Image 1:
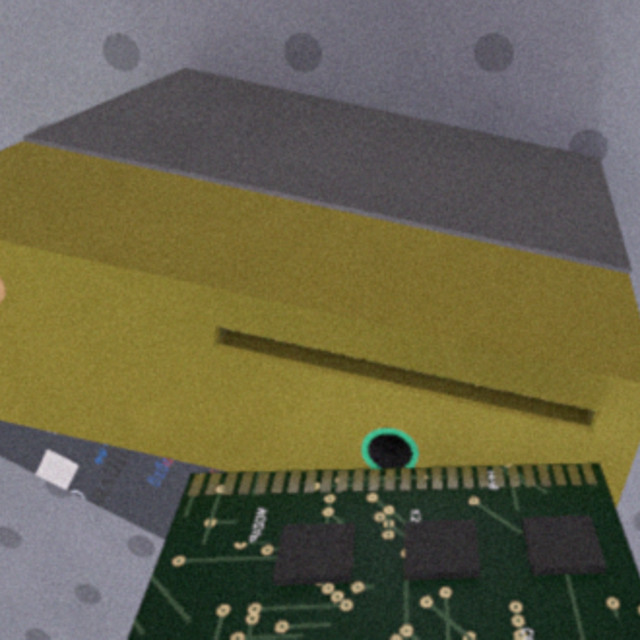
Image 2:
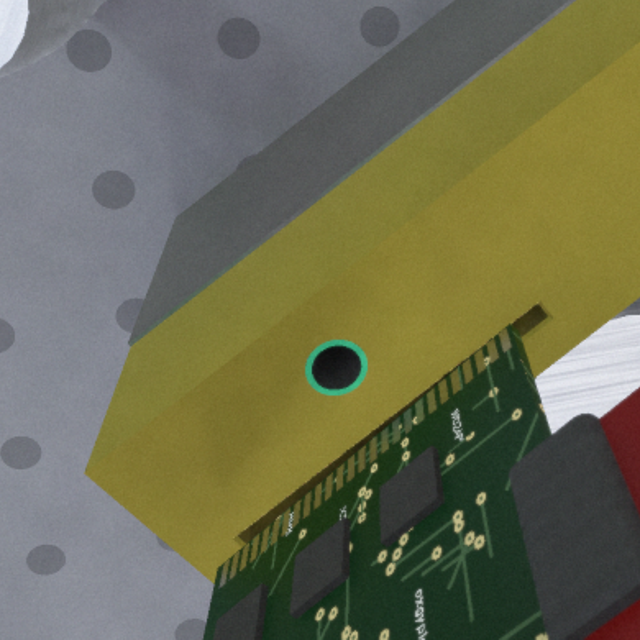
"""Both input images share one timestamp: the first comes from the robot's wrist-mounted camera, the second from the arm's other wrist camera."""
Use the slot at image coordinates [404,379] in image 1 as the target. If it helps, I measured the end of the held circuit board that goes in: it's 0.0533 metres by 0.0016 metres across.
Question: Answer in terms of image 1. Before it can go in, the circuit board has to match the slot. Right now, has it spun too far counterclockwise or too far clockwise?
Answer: counterclockwise
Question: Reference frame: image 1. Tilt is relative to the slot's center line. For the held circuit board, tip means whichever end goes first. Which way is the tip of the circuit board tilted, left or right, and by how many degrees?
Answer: Left, 9 degrees
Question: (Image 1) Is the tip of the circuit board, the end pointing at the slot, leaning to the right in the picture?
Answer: No
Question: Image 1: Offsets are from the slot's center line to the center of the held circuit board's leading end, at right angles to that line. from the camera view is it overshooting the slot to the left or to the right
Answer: to the right
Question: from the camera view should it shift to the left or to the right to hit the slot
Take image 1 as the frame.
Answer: to the left
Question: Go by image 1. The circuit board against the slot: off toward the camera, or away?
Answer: away
